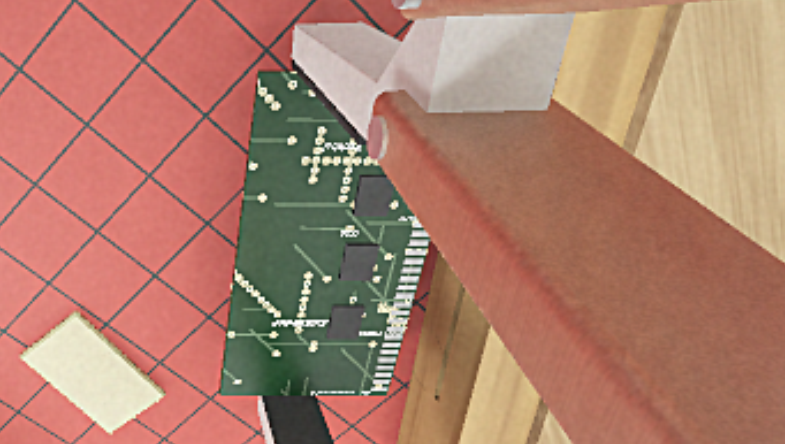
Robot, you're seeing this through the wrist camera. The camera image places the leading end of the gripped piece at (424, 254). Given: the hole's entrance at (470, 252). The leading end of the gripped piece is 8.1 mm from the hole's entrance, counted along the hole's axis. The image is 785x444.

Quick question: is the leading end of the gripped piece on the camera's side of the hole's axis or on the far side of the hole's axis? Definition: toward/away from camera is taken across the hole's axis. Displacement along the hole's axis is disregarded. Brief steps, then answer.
Leading end at (424, 254), hole at (470, 252)
Gap along the axis ≈ 8.1 mm
Pushed straight in, it lands at (466, 253)
Its miss has a component of 4.5 px away from the camera
Scale that way ≈ 2.66 px/mm
Offset = 4.5 / 2.66 = 1.7 mm
Answer: Far side
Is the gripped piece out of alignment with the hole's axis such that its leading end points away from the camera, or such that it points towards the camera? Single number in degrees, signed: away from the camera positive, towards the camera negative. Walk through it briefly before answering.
If it were straight, the gripped piece would be seen about 66° from end-on
It's seen about 64° from end-on
Its rear end leans 66 - 64 = 2° towards the camera, so its leading end points away from the camera
Answer: 2
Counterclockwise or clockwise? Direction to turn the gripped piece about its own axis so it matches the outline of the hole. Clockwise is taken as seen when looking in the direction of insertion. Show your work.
Across its leading end, its midline runs from (387, 388) to (472, 82)
Matched to the hole, that would run from (390, 393) to (467, 79)
So it's rolled about 3° clockwise
Answer: Counterclockwise
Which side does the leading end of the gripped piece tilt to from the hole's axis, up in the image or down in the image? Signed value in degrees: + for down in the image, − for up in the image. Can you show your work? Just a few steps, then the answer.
Leading end at (424, 254)
30 mm back along its center line: (270, 253)
If it were straight, that would be at (269, 257)
The difference has a component of 4.1 px up in the image
At about 5.22 px/mm, that's 4.1 / 5.22 = 0.8 mm
Its rear end leans asin(0.8 / 30) = 2° that way, so its leading end points down in the image
Answer: 2
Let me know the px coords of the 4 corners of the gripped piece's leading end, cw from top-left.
(470, 81), (474, 83), (388, 390), (386, 385)
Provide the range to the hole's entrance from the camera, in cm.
14.8 cm
